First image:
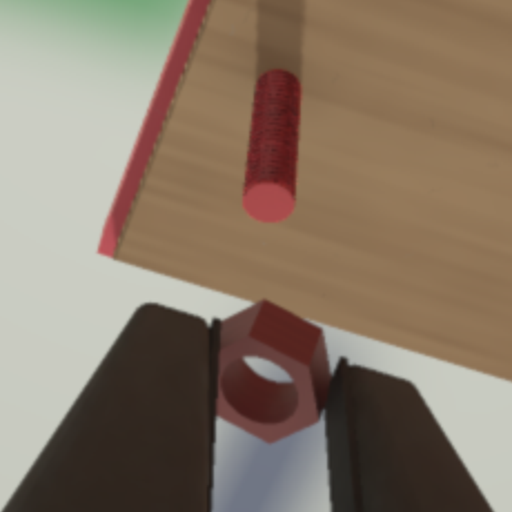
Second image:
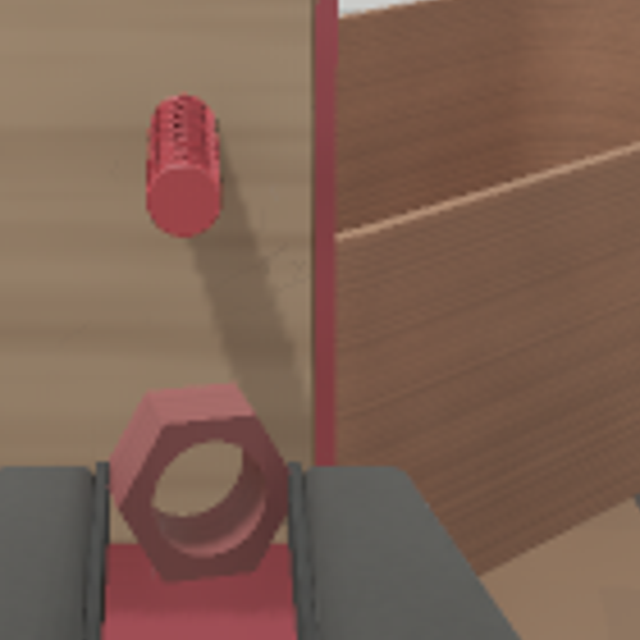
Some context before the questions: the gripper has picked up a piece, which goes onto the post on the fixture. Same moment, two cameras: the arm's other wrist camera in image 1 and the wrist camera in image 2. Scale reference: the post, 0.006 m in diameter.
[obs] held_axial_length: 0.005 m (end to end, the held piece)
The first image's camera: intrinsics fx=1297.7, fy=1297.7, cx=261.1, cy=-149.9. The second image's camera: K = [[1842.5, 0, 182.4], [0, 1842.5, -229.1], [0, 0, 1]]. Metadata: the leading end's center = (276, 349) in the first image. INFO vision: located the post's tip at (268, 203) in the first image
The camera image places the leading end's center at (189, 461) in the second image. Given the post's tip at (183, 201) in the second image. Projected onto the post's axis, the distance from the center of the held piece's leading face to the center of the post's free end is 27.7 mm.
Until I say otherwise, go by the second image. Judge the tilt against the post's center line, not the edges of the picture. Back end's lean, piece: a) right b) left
a
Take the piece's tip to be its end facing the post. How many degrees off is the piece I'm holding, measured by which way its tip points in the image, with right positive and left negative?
-14°
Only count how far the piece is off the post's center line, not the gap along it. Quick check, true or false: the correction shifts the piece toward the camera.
True
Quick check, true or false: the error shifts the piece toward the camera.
False
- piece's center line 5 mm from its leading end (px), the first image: (259, 390)
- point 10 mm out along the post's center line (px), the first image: (263, 268)
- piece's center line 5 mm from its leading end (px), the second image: (210, 498)
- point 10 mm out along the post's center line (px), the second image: (183, 244)
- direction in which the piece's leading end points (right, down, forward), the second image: [-0.24, -0.07, 0.97]
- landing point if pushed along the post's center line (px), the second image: (187, 299)
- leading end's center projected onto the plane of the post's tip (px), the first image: (289, 149)
